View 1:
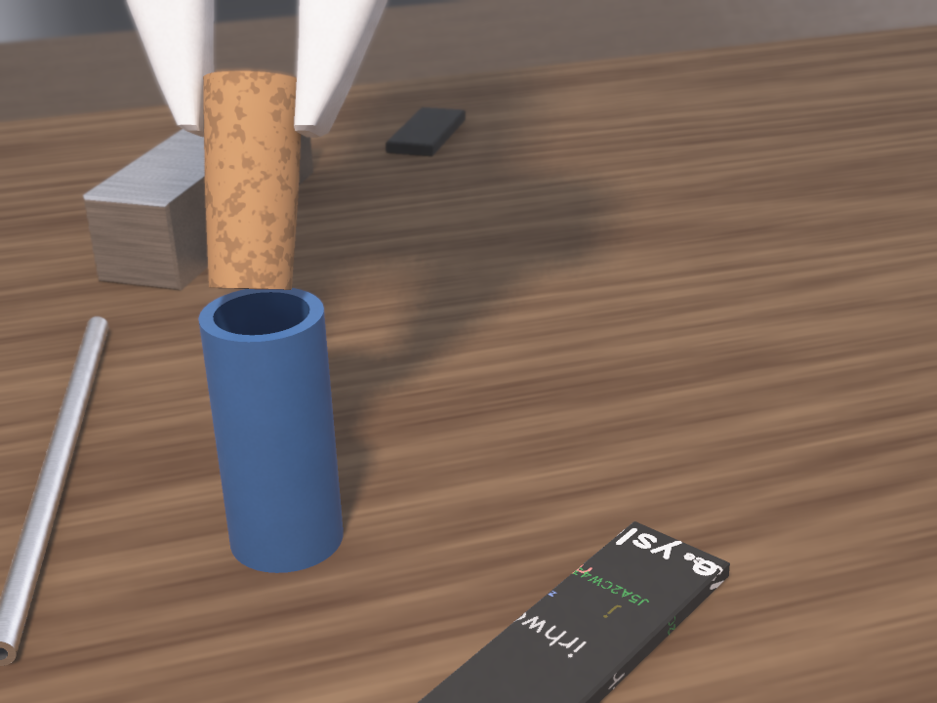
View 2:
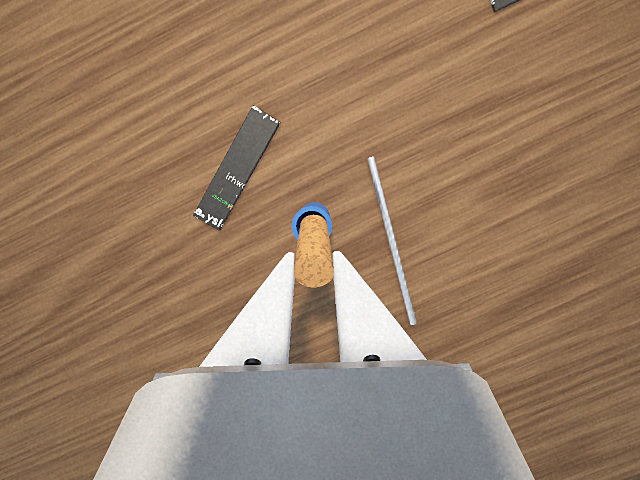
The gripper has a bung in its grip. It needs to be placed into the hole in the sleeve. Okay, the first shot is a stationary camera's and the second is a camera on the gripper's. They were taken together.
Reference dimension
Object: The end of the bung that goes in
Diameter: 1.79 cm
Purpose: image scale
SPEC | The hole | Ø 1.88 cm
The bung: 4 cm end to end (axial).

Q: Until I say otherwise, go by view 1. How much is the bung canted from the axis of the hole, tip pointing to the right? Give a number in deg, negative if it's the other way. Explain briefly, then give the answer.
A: Tip at [250, 288]
30 mm back along its center line: [252, 132]
If it were straight, that would be at [233, 139]
The difference has a component of 20.6 px to the right
At about 5.41 px/mm, that's 20.6 / 5.41 = 3.8 mm
Its rear end leans asin(3.8 / 30) = 7° that way, so its tip points to the left
So: -7
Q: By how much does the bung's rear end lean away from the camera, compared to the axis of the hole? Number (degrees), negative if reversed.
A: 25
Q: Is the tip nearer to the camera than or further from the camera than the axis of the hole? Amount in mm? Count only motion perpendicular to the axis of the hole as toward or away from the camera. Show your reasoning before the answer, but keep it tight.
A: Tip at [250, 288], hole at [261, 312]
Gap along the axis ≈ 5.5 mm
Pushed straight in, it lands at [253, 314]
Its miss has a component of 0.4 px nearer to the camera
Scale that way ≈ 2.24 px/mm
Offset = 0.4 / 2.24 = 0.2 mm
So: nearer, 0.2 mm
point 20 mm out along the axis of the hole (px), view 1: [250, 217]
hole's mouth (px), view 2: [311, 226]
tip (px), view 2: [313, 226]
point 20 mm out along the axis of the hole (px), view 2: [310, 230]
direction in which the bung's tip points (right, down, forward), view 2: [-0.03, -0.57, 0.82]
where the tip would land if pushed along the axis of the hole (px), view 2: [314, 225]
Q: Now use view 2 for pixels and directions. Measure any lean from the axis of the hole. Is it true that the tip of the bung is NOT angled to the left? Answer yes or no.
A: no
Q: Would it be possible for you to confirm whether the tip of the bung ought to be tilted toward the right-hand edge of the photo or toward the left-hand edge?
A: It ought to be tilted toward the right-hand edge.
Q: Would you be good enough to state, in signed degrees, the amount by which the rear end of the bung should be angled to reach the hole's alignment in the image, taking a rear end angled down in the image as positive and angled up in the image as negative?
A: -26°
